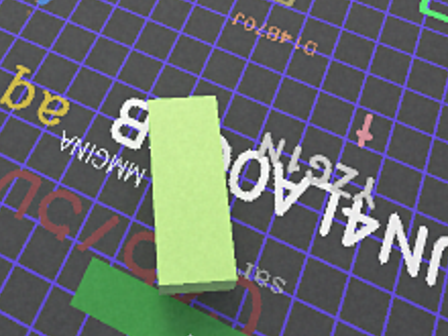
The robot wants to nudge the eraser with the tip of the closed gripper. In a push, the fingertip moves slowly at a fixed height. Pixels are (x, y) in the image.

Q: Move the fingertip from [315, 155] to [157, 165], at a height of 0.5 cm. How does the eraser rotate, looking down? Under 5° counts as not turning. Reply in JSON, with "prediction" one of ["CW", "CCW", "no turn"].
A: {"prediction": "CCW"}
